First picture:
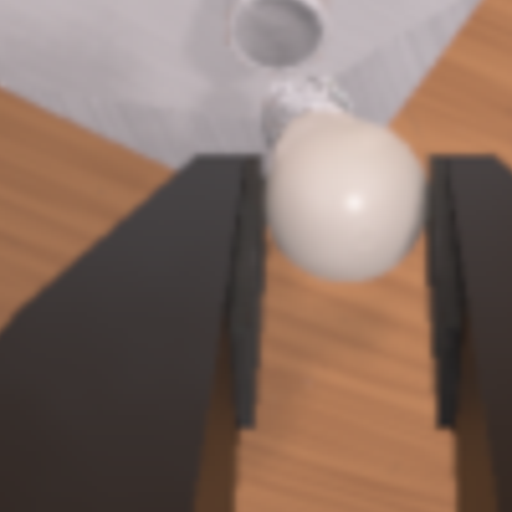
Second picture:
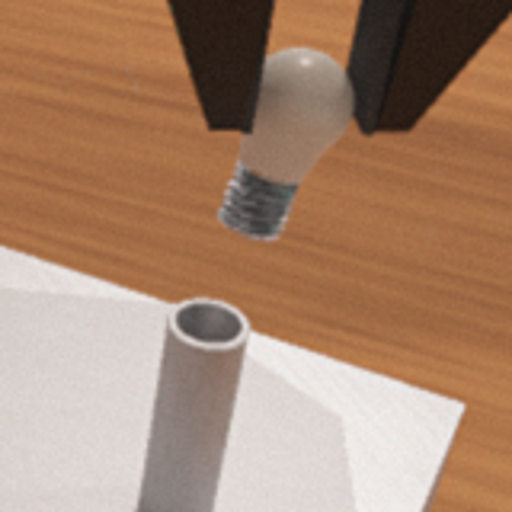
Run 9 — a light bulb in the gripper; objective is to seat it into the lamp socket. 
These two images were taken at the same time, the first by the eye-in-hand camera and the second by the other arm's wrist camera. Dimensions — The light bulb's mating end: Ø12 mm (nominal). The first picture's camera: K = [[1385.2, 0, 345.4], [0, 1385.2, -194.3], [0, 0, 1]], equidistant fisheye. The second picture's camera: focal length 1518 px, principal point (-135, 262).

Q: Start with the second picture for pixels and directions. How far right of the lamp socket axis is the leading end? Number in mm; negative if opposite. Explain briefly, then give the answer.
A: Leading end at (247, 226), lamp socket at (208, 323)
Gap along the axis ≈ 21.5 mm
Pushed straight in, it lands at (230, 319)
Its miss has a component of 20.3 px right
Scale that way ≈ 5.4 px/mm
Offset = 20.3 / 5.4 = 3.8 mm
Final answer: +3.8
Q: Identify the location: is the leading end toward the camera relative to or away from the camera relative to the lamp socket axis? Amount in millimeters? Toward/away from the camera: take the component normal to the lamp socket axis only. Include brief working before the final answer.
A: The second picture: leading end at (247, 226), lamp socket at (208, 323)
The first picture: leading end at (302, 111), lamp socket at (277, 31)
Let g be the gap along the axis, d the offset away from the second picture's camera, and s the offset to the right in the second picture
s ≈ 3.8 mm
In the second picture it looks 18.6 mm out along the axis: 0.8 g + 0.61 d = 18.6
In the first picture it looks 10.3 mm out along the axis: 0.54 g - 0.82 d + 0.16 s = 10.3
Solving: g = 21.5 mm, d = 2.3 mm
Final answer: 2.3 mm away
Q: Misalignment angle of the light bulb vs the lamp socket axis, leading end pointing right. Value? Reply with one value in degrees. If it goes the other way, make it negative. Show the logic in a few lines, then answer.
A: Leading end at (247, 226)
30 mm back along its center line: (308, 74)
If it were straight, that would be at (275, 82)
The difference has a component of 31.2 px right
At about 6.0 px/mm, that's 31.2 / 6.0 = 5.2 mm
Its rear end leans asin(5.2 / 30) = 10° that way, so its leading end points left
Final answer: -10
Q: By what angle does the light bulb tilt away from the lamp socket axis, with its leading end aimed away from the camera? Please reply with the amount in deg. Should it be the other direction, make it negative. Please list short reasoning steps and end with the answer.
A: If it were straight, the light bulb would be seen about 56° from end-on
It's seen about 70° from end-on
Its rear end leans 70 - 56 = 14° away from the camera, so its leading end points toward the camera
Final answer: -14
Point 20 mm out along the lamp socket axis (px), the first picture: (271, 112)
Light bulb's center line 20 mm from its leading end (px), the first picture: (337, 182)
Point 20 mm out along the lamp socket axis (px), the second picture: (224, 237)
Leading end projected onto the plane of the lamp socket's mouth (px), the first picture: (306, 24)
